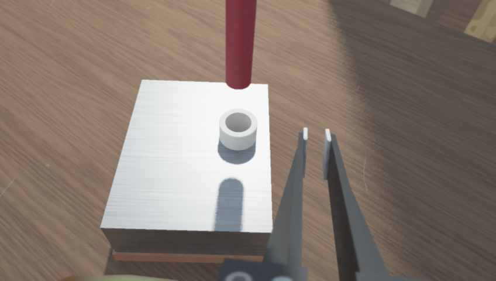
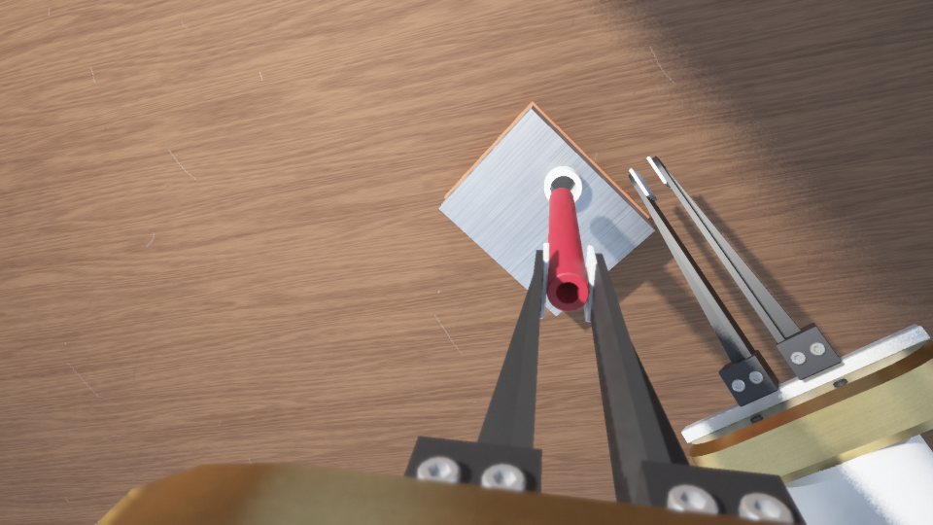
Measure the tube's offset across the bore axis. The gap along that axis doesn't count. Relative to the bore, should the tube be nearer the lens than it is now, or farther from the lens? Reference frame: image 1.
Nearer
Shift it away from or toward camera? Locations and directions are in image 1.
Toward
